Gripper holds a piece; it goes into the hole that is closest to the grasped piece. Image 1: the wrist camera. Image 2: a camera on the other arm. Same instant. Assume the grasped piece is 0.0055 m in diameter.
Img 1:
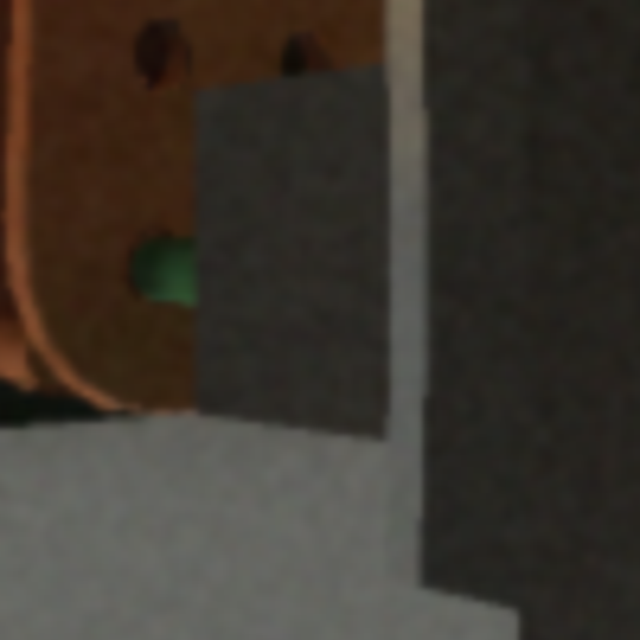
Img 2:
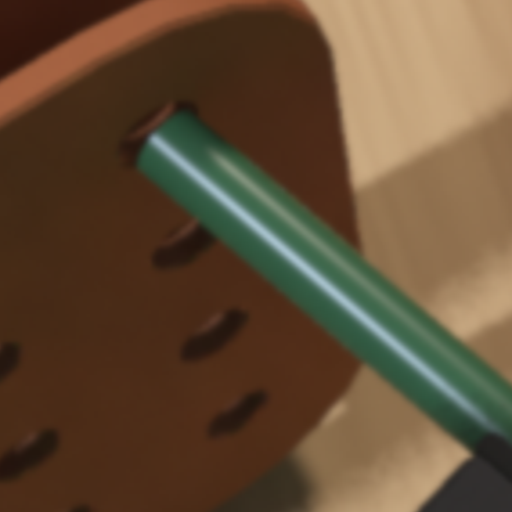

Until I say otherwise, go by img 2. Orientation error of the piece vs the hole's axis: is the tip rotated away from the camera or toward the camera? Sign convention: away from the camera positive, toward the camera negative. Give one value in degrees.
-7
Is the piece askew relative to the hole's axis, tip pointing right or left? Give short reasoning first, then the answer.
Tip at [165, 140]
30 mm back along its center line: [489, 417]
If it were straight, that would be at [412, 470]
The difference has a component of 95.0 px right
At about 15.05 px/mm, that's 95.0 / 15.05 = 6.3 mm
Its back end leans asin(6.3 / 30) = 12° that way, so its tip points left
Answer: left
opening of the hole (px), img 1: [154, 266]
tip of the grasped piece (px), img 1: [159, 268]
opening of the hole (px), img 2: [157, 134]
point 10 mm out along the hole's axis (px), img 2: [236, 240]
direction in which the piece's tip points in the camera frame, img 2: [-0.75, -0.63, 0.19]
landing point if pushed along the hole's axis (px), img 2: [159, 132]
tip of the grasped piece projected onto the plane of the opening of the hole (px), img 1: [152, 268]
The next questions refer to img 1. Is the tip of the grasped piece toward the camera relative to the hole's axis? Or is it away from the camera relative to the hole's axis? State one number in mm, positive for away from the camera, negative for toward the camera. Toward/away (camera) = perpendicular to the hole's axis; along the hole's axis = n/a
-0.2
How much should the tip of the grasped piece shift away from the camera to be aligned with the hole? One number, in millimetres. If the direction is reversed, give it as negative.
0.2
